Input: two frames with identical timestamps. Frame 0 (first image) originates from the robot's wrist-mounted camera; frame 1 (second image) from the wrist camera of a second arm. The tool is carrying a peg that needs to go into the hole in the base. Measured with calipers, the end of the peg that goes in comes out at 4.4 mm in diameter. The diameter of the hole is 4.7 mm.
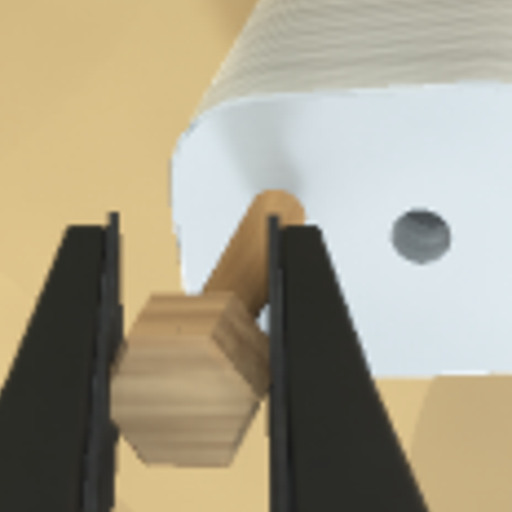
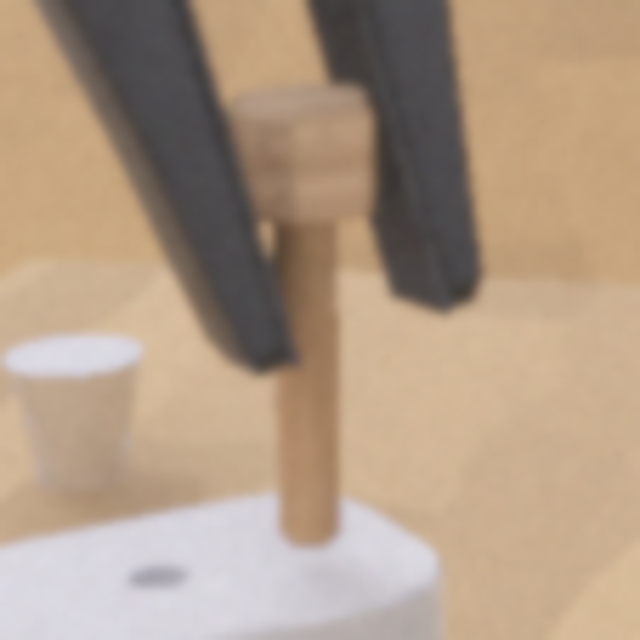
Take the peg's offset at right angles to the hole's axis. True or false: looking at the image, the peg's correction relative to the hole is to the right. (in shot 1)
True
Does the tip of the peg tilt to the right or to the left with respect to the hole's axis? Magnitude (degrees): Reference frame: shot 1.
2° right
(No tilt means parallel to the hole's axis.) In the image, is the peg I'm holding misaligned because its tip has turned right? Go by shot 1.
Yes
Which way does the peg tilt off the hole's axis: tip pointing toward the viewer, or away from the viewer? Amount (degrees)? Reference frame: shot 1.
1° away
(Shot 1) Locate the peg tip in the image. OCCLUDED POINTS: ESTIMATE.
(278, 212)
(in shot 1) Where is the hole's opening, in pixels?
(421, 237)
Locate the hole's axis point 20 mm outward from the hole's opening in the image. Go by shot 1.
(383, 363)
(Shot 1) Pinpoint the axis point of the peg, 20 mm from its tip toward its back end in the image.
(217, 328)
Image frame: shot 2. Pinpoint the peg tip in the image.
(310, 541)
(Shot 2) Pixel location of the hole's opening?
(158, 577)
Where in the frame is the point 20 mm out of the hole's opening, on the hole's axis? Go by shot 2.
(139, 300)
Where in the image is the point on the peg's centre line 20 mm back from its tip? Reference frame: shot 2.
(305, 264)
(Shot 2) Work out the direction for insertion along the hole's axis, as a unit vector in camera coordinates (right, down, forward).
[0.07, 0.94, 0.32]
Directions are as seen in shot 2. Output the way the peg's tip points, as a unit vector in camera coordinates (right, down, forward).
[0.04, 0.94, 0.35]
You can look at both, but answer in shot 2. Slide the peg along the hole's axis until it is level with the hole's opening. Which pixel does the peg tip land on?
(311, 564)
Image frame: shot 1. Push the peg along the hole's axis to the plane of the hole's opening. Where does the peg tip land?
(282, 203)
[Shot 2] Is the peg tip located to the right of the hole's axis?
Yes
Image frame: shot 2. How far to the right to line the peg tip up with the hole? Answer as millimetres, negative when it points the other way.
-11
